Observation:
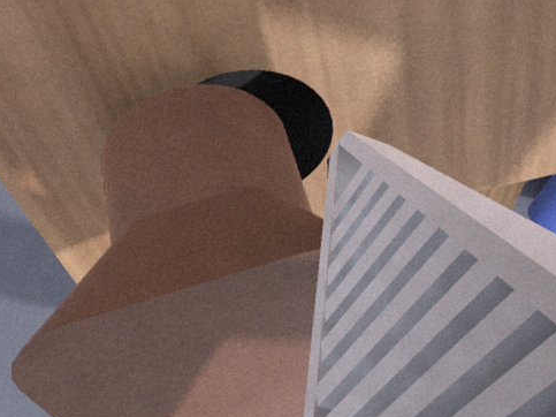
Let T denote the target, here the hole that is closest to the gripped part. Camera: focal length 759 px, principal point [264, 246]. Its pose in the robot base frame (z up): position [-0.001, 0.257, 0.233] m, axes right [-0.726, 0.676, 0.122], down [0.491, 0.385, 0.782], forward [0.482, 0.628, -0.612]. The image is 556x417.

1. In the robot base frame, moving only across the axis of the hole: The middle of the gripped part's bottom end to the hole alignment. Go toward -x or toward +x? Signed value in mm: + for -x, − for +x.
3
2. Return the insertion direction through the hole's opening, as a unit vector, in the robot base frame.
[0.00, 0.00, -1.00]
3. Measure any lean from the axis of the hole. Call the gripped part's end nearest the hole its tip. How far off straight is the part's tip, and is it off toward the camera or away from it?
3°, toward the camera
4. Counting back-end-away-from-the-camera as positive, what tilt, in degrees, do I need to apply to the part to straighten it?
-3 degrees
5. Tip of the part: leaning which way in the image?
Left
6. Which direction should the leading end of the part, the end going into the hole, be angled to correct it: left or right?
right
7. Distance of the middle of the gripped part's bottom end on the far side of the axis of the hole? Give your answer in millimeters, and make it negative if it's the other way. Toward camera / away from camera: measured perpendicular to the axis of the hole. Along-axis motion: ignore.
-4
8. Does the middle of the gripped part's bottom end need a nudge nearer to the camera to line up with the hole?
no
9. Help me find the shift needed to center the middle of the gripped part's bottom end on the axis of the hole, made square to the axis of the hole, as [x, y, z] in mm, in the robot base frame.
[-3.4, 8.8, 0.0]
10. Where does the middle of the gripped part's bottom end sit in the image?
[194, 152]
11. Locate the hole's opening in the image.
[245, 141]
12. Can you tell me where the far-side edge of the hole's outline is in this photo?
[250, 199]
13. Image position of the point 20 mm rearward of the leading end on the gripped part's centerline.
[217, 255]
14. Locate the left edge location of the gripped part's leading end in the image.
[106, 168]
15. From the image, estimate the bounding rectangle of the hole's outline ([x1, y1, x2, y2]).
[156, 70, 333, 200]
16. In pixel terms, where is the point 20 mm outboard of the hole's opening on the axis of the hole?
[259, 234]
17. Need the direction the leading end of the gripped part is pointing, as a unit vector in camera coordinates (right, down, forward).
[-0.22, -0.79, 0.57]
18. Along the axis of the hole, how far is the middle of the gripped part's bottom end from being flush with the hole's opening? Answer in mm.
6 mm
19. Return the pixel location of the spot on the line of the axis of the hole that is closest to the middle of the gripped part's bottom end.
[249, 165]
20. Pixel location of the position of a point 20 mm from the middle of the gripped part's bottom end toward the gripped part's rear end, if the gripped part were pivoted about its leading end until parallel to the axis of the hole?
[203, 253]
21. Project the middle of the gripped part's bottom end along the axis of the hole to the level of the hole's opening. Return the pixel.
[192, 126]
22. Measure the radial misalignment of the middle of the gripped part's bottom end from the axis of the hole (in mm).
9 mm
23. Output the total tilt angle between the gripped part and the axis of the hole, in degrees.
6°
